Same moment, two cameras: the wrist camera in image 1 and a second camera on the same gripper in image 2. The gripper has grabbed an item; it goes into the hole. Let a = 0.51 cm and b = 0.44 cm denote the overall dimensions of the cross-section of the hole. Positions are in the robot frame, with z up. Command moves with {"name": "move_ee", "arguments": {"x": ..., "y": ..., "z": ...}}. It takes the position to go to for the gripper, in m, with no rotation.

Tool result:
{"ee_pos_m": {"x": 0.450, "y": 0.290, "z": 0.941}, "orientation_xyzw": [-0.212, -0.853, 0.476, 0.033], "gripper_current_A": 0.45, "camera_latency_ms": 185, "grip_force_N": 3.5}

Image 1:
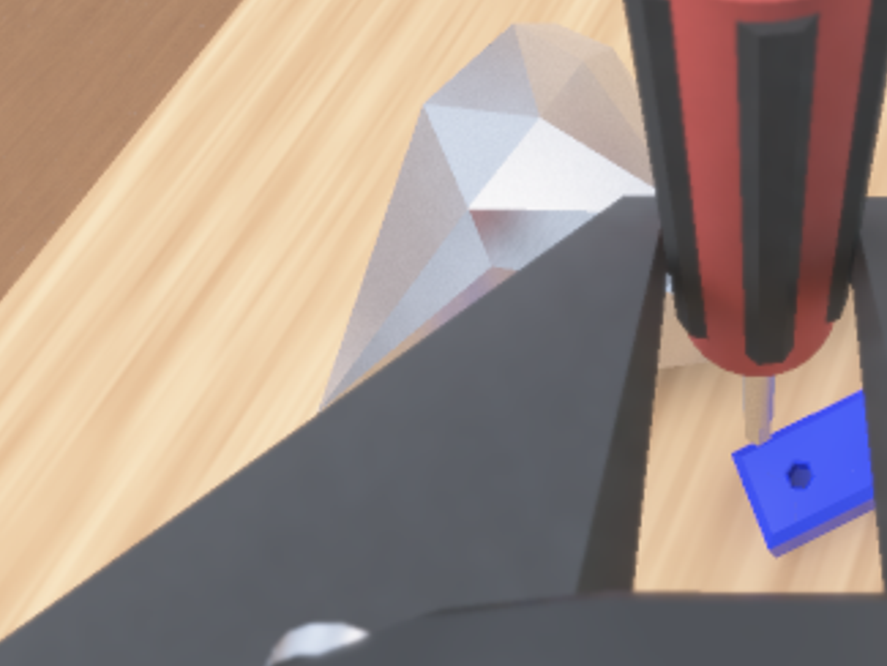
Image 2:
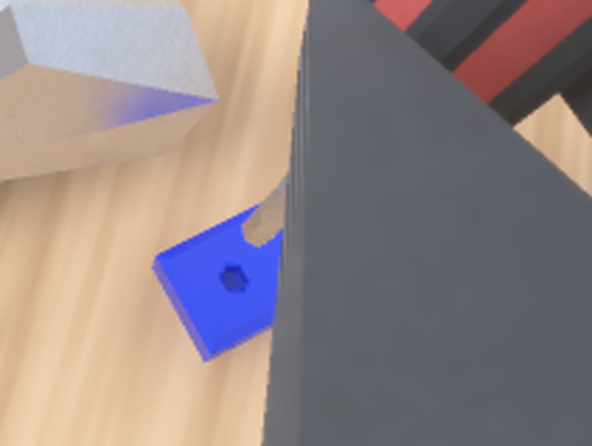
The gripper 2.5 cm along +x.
{"name": "move_ee", "arguments": {"x": 0.475, "y": 0.290, "z": 0.941}}
